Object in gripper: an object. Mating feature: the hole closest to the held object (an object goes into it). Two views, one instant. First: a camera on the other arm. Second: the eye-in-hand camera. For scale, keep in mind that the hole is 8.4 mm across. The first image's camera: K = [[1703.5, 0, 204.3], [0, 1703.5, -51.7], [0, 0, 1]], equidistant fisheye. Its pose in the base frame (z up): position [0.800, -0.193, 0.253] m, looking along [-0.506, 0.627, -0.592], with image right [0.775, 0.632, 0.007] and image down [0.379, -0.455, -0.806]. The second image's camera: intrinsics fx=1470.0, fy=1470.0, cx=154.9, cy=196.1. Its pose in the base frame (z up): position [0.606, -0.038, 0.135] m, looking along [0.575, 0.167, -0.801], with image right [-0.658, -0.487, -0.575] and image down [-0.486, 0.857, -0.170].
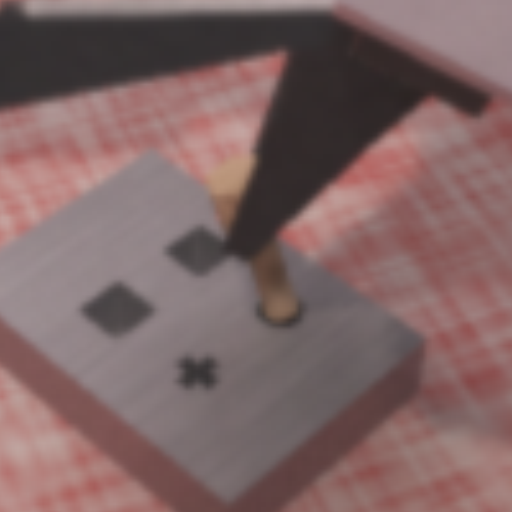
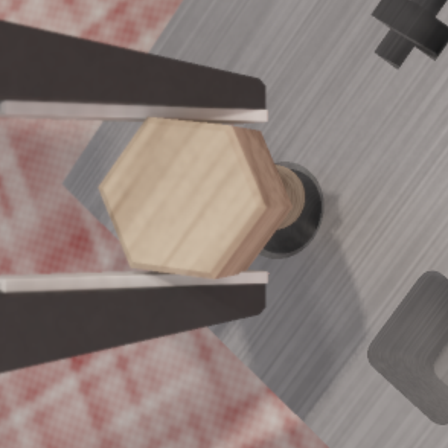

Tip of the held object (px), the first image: (281,309)
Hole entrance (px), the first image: (280,309)
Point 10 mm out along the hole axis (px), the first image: (282,272)
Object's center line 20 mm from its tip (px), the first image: (254,222)
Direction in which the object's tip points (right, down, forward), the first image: [0.27, 0.88, 0.39]
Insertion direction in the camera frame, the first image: [-0.01, 0.81, 0.59]
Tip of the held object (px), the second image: (272,197)
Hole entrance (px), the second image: (280,210)
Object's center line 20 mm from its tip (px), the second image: (217,197)
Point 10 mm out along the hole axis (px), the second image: (224,192)
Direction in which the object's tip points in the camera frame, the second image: [0.31, 0.00, 0.95]
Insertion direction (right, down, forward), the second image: [0.57, 0.17, 0.80]
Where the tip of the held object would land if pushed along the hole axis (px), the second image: (279,199)
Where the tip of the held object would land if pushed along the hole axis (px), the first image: (281,313)
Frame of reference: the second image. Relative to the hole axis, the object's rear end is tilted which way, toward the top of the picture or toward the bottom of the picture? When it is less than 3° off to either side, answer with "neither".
Down
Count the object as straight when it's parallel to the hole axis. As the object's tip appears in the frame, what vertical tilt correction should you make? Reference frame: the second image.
Tip tilted down
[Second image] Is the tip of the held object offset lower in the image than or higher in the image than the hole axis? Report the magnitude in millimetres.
1 mm higher
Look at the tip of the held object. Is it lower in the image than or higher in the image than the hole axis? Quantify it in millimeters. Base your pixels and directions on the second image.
1 mm higher
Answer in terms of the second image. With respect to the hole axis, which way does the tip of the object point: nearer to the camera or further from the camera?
Further
